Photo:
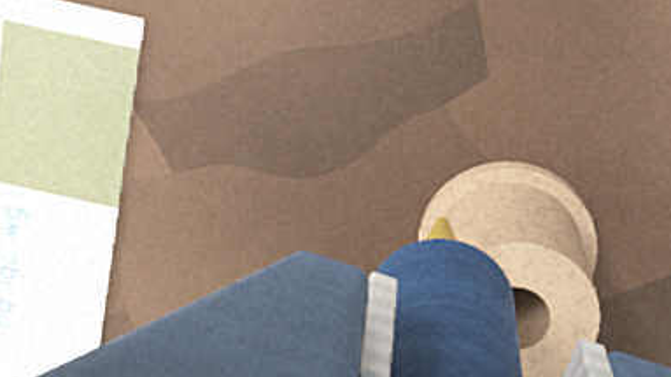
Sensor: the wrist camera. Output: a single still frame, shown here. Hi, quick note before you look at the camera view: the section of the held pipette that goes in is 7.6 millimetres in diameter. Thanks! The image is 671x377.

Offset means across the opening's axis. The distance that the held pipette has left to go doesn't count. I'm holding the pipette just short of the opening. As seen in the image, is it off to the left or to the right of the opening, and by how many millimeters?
To the left, 7.6 mm

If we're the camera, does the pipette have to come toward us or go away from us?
away from us

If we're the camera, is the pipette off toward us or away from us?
toward us

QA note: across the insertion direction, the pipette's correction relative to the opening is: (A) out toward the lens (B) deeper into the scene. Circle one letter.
B
